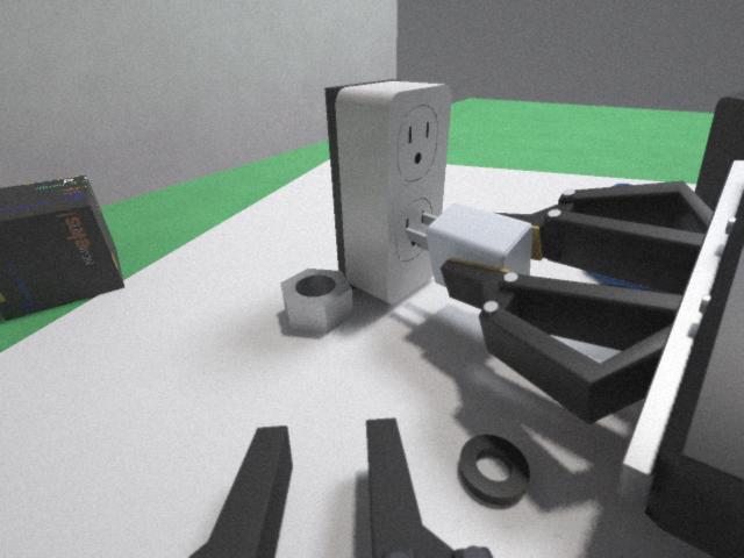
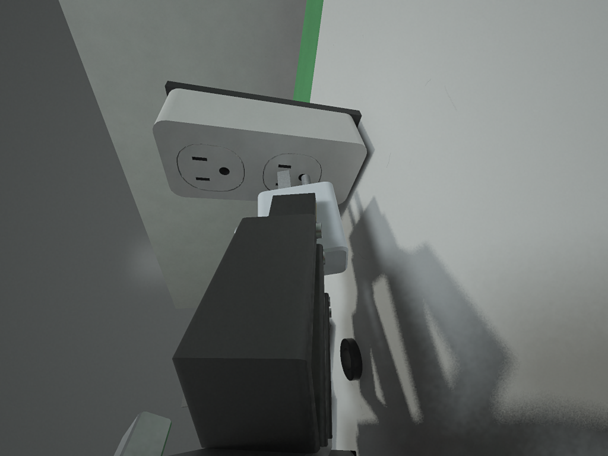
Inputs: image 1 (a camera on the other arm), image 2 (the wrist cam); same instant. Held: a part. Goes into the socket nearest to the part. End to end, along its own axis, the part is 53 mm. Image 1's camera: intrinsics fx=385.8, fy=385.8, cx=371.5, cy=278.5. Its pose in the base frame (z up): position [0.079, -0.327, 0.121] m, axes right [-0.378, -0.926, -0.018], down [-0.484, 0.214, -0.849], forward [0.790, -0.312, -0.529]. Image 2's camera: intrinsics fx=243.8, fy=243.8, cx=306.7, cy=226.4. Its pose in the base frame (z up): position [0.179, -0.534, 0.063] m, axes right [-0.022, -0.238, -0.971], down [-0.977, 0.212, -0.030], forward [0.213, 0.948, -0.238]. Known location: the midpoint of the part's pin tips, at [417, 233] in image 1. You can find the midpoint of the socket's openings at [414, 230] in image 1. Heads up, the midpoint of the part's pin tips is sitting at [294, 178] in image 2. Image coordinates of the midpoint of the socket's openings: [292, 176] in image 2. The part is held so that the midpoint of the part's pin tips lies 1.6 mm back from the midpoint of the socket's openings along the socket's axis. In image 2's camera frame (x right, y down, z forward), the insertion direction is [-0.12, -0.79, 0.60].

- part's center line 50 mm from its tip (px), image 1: [510, 268]
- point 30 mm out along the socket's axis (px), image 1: [468, 248]
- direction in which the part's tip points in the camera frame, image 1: [-0.71, -0.36, 0.60]
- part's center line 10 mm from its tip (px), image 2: [296, 192]
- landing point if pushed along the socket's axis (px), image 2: [294, 176]
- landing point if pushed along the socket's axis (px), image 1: [414, 232]
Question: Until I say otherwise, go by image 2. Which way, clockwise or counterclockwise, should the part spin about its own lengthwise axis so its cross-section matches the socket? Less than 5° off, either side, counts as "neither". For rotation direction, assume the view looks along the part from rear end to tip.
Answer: clockwise
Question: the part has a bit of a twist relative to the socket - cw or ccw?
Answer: ccw
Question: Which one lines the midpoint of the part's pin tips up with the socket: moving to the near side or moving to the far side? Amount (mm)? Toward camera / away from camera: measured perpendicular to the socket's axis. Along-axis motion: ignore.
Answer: 0 mm
